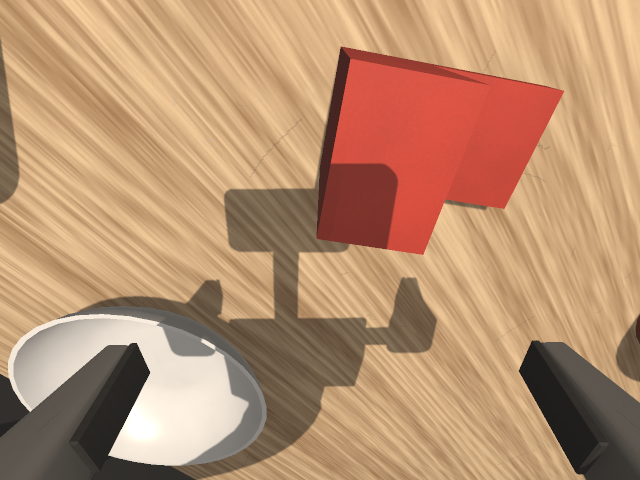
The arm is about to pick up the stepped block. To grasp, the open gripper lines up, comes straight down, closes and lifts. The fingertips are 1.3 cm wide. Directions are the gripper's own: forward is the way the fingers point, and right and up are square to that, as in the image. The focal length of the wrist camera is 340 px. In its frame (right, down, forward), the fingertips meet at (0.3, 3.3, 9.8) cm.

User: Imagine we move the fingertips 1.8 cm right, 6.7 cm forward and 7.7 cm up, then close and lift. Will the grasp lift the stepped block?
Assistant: No.
